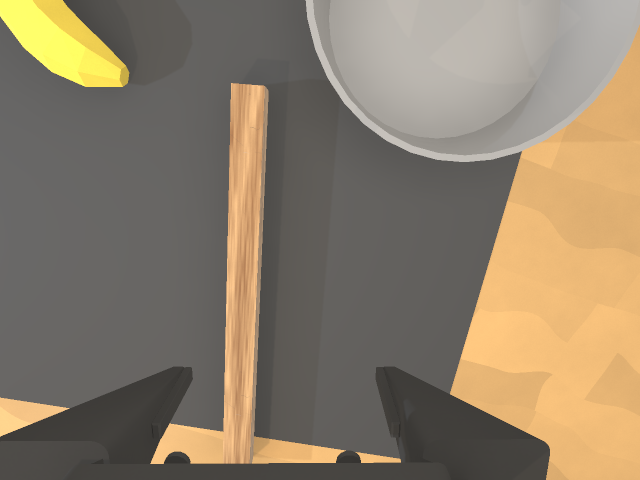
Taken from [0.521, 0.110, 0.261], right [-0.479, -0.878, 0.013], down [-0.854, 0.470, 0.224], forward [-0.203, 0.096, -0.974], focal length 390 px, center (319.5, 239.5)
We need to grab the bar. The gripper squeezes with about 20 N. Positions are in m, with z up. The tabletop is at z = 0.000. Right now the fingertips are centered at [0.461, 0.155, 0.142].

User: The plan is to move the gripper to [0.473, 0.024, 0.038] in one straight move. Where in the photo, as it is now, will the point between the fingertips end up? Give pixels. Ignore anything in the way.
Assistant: [492, 151]

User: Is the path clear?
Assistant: No

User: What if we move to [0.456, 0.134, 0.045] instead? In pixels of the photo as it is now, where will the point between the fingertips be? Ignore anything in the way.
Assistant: [332, 271]

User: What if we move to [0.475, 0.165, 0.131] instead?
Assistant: [245, 338]
